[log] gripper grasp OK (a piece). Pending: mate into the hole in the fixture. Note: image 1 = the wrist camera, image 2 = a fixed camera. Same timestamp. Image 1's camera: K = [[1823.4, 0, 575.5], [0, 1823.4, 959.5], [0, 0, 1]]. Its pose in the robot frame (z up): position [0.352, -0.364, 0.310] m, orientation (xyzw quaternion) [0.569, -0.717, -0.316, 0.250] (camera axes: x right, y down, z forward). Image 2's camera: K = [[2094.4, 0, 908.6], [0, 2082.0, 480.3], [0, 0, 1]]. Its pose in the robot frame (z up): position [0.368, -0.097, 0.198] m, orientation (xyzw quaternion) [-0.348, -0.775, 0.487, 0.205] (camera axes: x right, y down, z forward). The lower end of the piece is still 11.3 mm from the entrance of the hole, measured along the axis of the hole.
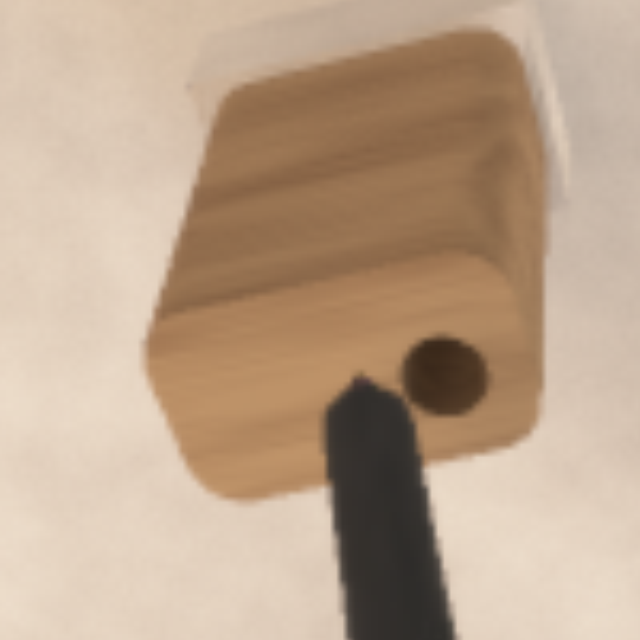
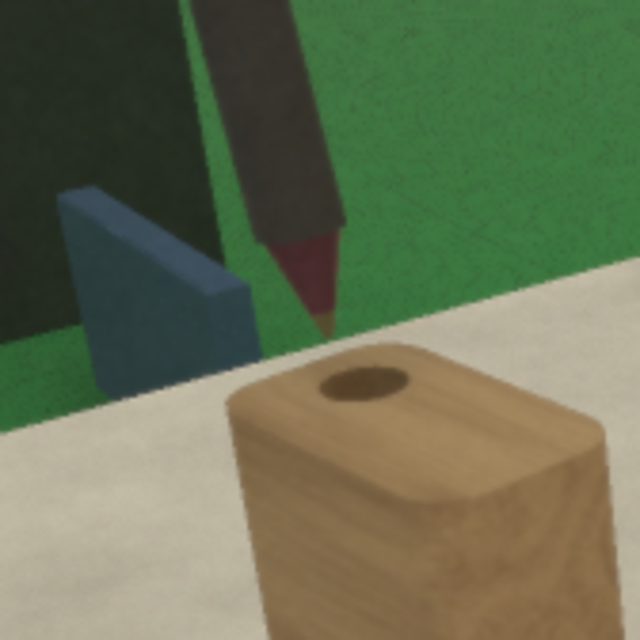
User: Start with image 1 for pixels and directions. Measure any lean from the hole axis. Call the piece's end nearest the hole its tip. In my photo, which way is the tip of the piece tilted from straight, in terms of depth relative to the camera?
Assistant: Away from the camera
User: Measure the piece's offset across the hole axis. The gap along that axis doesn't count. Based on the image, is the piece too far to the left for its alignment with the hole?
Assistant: Yes
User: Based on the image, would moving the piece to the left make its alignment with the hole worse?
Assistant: Yes
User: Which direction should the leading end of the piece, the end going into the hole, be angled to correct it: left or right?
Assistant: right
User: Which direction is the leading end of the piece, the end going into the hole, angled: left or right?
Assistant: left
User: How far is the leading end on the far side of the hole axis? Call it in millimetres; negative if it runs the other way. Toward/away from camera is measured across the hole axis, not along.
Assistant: -4.8
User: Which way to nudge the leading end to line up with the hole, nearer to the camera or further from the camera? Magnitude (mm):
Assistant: 4.8 mm further
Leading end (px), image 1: [360, 376]
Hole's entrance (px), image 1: [444, 377]
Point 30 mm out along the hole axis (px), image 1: [432, 507]
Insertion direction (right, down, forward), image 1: [0.00, -0.74, 0.68]
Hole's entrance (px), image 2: [364, 383]
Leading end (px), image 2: [329, 337]
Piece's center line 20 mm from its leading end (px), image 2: [286, 177]
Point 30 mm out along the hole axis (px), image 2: [331, 161]
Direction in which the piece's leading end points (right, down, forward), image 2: [0.16, 0.93, 0.35]
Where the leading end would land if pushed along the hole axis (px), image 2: [342, 421]
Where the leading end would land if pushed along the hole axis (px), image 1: [367, 330]
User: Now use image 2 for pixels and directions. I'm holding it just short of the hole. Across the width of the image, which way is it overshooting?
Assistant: To the left.
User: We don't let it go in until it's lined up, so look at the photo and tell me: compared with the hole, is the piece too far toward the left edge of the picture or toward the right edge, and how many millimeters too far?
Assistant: Toward the left edge, 3.4 mm
